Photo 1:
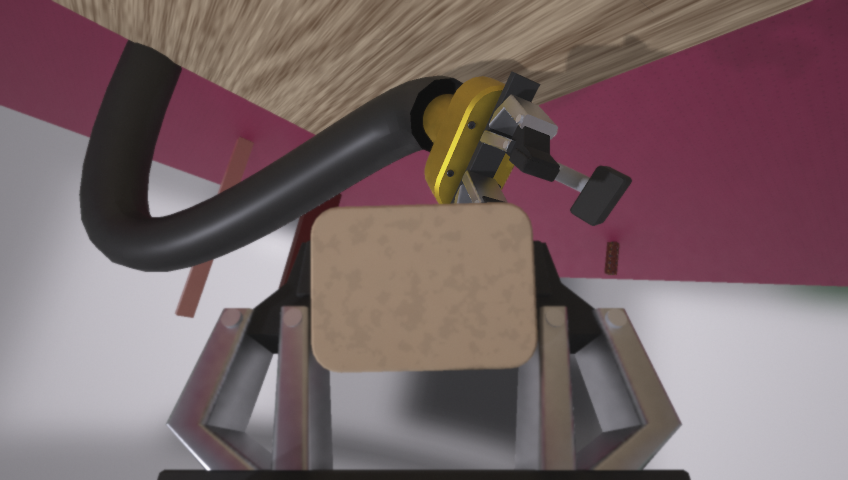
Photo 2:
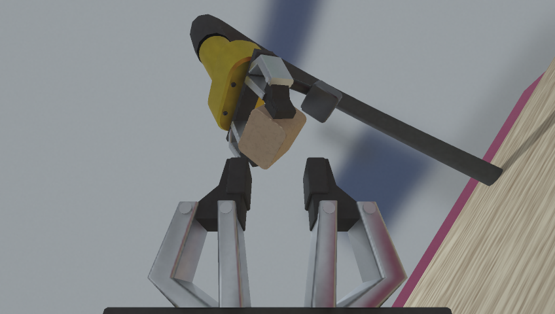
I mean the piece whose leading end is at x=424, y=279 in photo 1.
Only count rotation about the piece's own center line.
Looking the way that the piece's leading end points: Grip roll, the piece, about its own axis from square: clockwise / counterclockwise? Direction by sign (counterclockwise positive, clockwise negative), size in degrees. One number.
2
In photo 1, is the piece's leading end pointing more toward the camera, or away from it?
Away
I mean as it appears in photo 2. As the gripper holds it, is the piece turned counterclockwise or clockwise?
Clockwise
